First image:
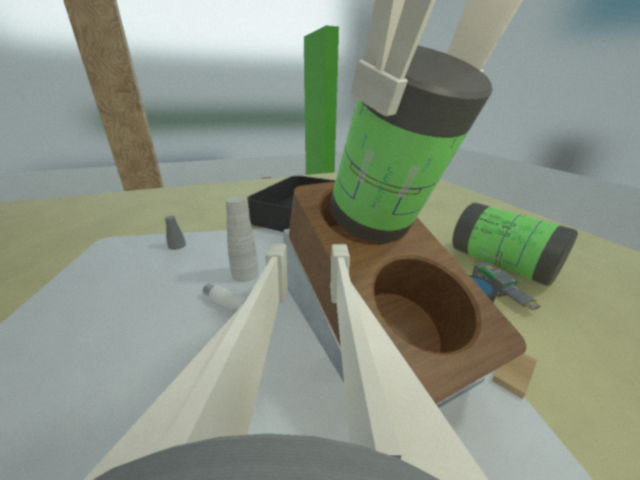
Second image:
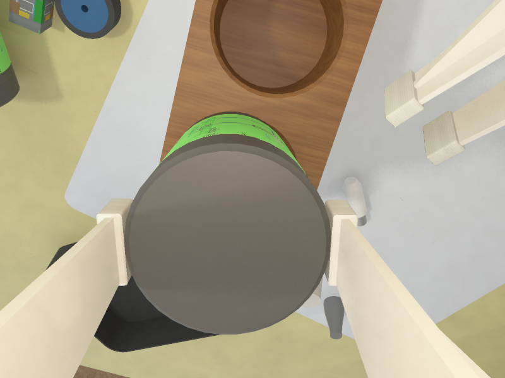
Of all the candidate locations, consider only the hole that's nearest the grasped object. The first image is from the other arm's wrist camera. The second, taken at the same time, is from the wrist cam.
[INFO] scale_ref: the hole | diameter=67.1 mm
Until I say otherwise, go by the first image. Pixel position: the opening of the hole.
[362, 211]

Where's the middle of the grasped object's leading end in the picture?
[369, 212]

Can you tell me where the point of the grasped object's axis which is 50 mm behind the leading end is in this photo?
[392, 159]

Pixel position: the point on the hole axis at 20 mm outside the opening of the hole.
[370, 191]

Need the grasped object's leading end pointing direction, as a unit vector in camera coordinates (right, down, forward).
[-0.18, 0.64, 0.75]

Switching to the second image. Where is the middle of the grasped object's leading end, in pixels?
[231, 170]

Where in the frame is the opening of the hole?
[236, 177]

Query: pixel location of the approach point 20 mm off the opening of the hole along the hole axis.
[235, 188]

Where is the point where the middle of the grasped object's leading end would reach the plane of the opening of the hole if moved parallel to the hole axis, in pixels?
[231, 169]

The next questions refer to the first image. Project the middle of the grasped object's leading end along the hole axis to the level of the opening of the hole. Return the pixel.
[369, 214]

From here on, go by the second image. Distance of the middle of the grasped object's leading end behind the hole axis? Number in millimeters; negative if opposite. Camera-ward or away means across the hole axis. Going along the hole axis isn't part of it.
-4.5

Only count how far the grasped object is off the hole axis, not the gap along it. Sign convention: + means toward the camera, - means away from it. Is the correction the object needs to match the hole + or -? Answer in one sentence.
The correction is -.

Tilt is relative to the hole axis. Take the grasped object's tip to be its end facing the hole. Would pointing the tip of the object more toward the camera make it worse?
No

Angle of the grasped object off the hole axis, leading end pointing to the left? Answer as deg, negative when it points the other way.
1

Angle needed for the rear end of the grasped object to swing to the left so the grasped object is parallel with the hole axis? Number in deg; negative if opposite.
1

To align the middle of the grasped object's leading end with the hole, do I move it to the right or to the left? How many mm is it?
right, 3.5 mm

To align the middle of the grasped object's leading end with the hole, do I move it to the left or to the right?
right

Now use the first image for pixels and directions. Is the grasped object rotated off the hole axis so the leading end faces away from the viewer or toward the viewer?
away

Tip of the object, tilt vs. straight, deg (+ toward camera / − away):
-2°
